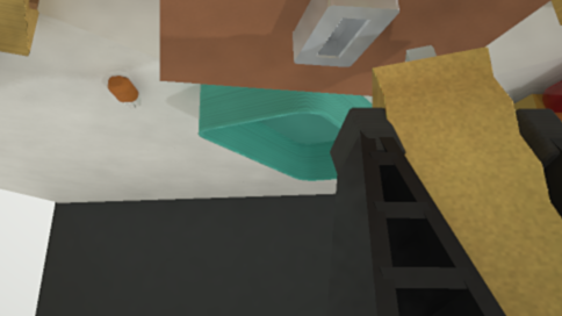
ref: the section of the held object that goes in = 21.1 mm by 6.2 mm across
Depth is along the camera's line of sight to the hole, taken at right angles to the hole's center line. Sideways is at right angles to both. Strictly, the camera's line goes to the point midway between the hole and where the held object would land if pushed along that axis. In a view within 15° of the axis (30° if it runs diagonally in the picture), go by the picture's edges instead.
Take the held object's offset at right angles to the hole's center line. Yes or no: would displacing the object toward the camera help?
Yes
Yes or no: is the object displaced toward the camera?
No
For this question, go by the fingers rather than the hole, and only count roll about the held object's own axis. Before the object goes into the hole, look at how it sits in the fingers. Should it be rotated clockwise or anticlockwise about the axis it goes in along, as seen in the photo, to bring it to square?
It should be rotated clockwise.
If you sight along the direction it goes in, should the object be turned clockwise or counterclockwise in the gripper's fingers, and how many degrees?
Clockwise, 23 degrees
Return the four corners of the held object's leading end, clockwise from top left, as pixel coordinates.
(406, 50), (431, 45), (424, 79), (402, 83)
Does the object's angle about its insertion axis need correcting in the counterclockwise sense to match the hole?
No.
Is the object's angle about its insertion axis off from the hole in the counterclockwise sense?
Yes.
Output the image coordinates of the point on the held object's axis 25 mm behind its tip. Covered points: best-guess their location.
(444, 147)
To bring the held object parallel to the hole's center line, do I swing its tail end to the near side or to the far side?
Far side
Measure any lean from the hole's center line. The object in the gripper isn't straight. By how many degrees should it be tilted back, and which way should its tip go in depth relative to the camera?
2°, tip toward the camera
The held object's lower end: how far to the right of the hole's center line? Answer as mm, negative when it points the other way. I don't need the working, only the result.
18.1
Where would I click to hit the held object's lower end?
(415, 65)
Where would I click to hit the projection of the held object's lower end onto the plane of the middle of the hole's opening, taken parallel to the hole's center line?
(412, 48)
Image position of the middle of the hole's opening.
(340, 39)
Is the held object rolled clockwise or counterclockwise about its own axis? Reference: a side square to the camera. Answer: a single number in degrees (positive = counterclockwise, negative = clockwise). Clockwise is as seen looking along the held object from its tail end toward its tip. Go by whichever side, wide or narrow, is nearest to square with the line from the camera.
-12
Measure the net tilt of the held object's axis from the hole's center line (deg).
7
